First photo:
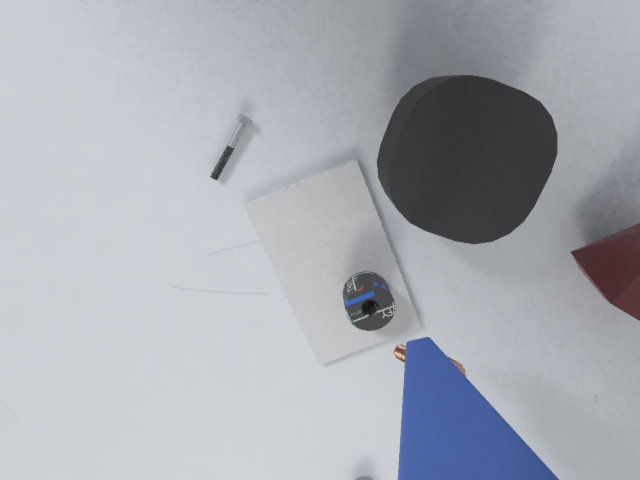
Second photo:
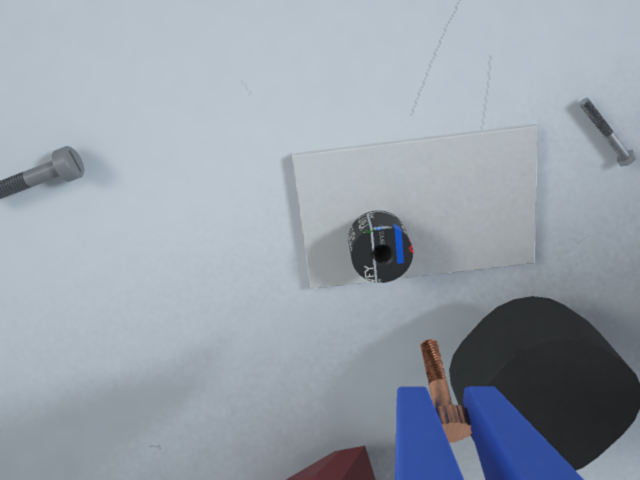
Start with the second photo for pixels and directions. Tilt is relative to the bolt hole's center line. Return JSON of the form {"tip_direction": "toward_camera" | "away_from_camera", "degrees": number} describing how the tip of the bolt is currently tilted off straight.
{"tip_direction": "toward_camera", "degrees": 24}

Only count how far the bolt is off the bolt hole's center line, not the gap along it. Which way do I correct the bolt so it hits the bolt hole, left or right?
left

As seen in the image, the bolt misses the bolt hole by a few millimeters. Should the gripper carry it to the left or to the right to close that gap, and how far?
To the left, 4 mm

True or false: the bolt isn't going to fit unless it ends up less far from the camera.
True
